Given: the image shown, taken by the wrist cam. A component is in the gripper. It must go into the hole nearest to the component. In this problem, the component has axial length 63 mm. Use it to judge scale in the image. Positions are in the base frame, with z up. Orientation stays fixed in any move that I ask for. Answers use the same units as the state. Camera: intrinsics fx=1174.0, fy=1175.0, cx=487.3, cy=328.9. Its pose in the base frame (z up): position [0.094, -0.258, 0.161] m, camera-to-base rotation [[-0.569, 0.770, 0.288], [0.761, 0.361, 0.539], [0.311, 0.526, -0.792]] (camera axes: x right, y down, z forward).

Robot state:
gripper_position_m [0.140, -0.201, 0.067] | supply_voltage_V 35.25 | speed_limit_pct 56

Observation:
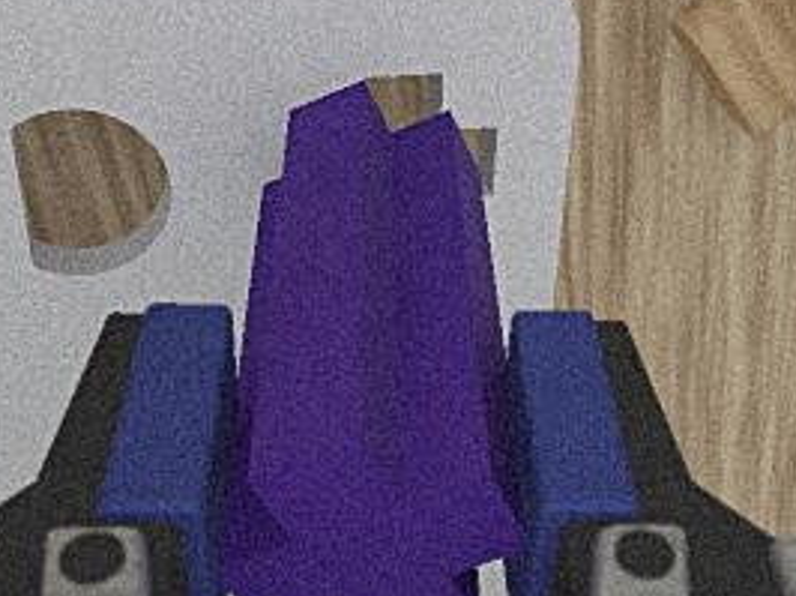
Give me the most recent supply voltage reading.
35.25 V
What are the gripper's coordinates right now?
[0.140, -0.201, 0.067]
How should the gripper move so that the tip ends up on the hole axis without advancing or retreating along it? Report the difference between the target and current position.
[-0.002, 0.005, 0.000]
